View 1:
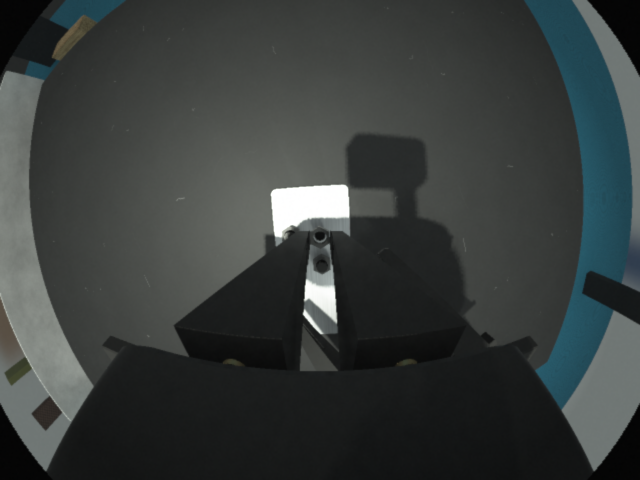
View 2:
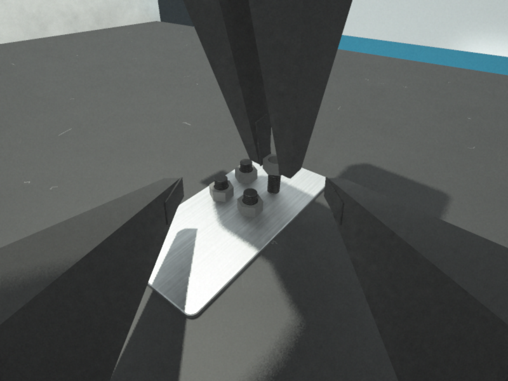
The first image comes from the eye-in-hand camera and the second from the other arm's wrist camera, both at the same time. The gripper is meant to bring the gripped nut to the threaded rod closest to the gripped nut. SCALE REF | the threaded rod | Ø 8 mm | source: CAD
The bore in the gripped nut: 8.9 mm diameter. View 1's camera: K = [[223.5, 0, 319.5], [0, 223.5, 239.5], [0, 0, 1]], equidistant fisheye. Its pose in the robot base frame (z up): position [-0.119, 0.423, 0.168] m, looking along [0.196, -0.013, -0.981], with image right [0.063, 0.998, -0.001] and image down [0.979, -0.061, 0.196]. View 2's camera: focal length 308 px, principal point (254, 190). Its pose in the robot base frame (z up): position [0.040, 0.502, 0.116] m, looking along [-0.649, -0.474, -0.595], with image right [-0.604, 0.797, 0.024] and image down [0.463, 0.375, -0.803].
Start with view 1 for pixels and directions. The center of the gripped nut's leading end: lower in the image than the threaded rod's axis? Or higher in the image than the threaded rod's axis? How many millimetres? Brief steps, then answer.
Leading end at (319, 236), threaded rod at (320, 235)
Gap along the axis ≈ 2.8 mm
Pushed straight on, it lands at (320, 235)
Its miss has a component of 0.0 px up in the image
Scale that way ≈ 1.42 px/mm
Offset = 0.0 / 1.42 = 0.0 mm
=> 0.0 mm
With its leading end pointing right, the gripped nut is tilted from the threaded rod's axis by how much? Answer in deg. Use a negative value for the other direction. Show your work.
Leading end at (319, 236)
10 mm back along its center line: (319, 239)
If it were straight, that would be at (319, 239)
The difference has a component of 0.0 px left
At about 1.57 px/mm, that's 0.0 / 1.57 = 0.0 mm
Its tail end leans asin(0.0 / 10) = 0° that way
=> 0
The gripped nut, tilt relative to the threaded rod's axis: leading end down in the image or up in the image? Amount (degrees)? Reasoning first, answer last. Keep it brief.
Leading end at (319, 236)
10 mm back along its center line: (319, 239)
If it were straight, that would be at (319, 239)
The difference has a component of 0.0 px up in the image
At about 1.54 px/mm, that's 0.0 / 1.54 = 0.0 mm
Its tail end leans asin(0.0 / 10) = 0° that way
=> 0°
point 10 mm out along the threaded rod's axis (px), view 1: (319, 238)
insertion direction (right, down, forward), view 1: [0.00, -0.20, 0.98]
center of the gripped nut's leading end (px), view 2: (274, 169)
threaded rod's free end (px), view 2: (274, 173)
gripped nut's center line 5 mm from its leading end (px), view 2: (275, 162)
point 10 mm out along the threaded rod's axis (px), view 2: (275, 159)
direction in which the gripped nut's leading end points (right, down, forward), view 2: [-0.02, 0.80, 0.59]
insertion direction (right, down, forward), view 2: [-0.02, 0.80, 0.60]
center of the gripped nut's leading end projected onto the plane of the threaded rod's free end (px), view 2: (274, 173)
